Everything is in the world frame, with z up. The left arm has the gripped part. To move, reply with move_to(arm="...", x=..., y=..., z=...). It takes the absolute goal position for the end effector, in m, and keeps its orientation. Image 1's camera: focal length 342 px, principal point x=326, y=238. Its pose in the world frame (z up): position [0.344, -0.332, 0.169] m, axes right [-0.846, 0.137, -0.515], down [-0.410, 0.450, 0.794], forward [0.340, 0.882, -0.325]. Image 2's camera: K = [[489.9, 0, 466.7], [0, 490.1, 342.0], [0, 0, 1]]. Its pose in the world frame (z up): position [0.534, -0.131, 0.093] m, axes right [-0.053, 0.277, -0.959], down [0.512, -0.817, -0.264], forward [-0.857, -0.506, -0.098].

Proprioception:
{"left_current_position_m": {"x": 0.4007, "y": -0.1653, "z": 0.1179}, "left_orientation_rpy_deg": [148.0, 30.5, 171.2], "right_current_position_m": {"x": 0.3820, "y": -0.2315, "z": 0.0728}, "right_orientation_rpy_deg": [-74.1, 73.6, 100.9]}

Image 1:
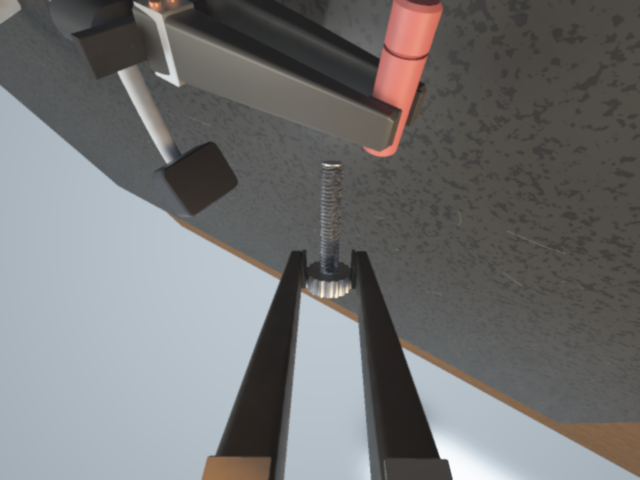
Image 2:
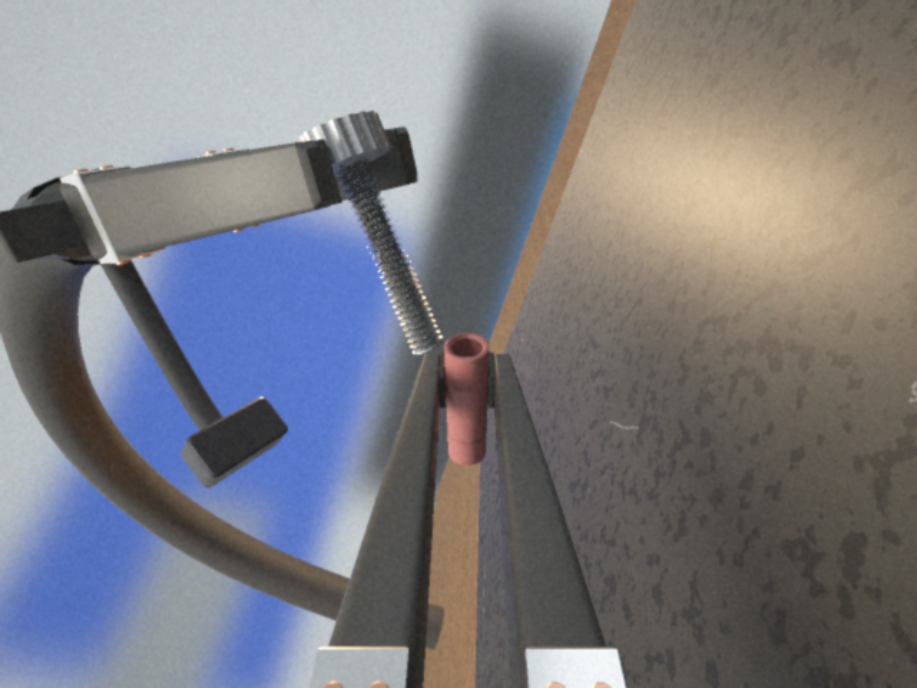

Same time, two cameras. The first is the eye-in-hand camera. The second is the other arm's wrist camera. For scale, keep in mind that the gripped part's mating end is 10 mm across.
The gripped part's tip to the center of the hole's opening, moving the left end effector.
move_to(arm="left", x=0.3838, y=-0.1711, z=0.1051)
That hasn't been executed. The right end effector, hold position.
move_to(arm="right", x=0.3820, y=-0.2315, z=0.0728)
